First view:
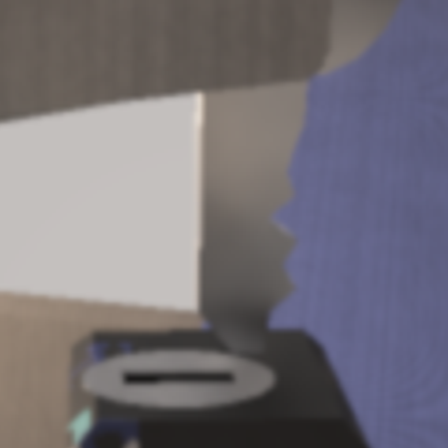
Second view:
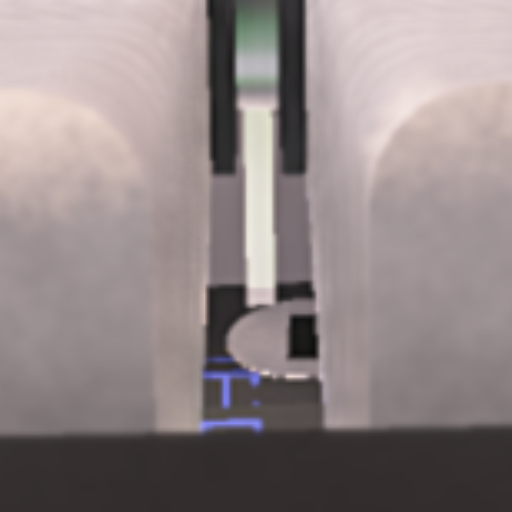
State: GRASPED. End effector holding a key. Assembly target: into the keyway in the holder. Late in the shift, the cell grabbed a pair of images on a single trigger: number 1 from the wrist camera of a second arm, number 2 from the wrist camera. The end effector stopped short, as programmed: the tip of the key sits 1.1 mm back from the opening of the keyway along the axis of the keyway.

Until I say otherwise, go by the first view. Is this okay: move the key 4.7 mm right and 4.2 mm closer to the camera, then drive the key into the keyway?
Not yet. That move goes the wrong way. Swing the key's rear end 3 degrees farther from the camera, pivoting on its tip. Turn it 3 degrees clockwise, as seen from its rear end. Move the key 4.7 mm left and 4.2 mm closer to the camera. Then slide it straight in.
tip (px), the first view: (246, 347)
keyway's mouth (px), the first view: (178, 378)
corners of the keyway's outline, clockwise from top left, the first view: (122, 373), (232, 371), (235, 383), (122, 384)
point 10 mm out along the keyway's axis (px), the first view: (178, 235)
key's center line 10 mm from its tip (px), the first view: (249, 209)
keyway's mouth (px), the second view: (303, 336)
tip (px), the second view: (261, 299)
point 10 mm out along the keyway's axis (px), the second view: (296, 228)
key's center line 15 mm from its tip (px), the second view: (258, 139)
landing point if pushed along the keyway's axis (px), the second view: (261, 310)
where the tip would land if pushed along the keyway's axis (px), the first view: (245, 361)

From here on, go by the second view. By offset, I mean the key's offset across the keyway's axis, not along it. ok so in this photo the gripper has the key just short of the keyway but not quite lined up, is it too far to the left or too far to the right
too far to the left
